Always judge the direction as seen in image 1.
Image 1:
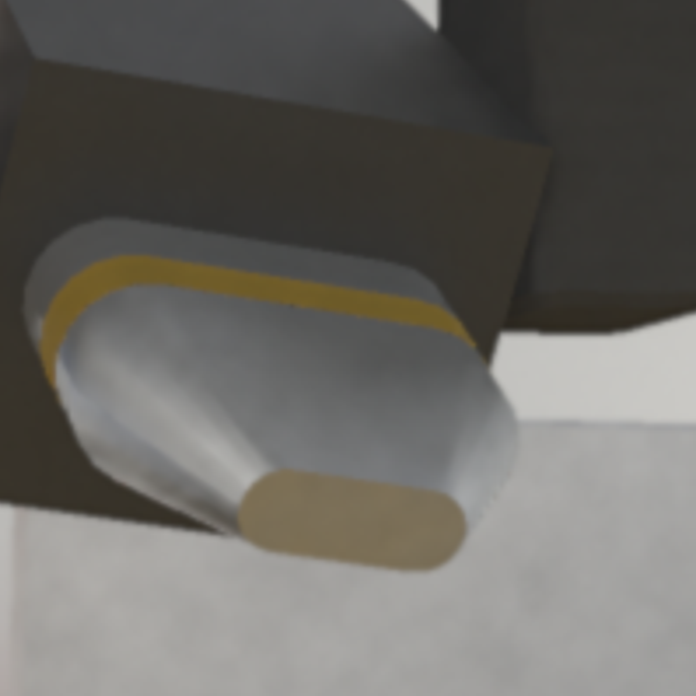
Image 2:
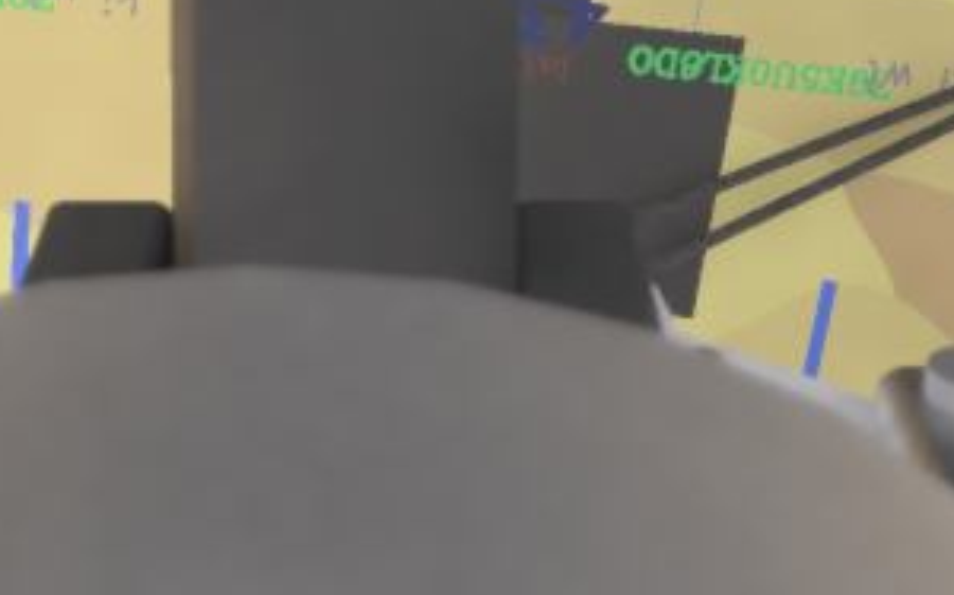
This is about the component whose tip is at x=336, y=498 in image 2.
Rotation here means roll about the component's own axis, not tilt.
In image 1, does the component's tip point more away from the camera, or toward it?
Toward
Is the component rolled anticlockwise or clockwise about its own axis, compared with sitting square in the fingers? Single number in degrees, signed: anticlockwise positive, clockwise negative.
-8
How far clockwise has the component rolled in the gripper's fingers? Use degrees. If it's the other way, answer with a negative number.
+8
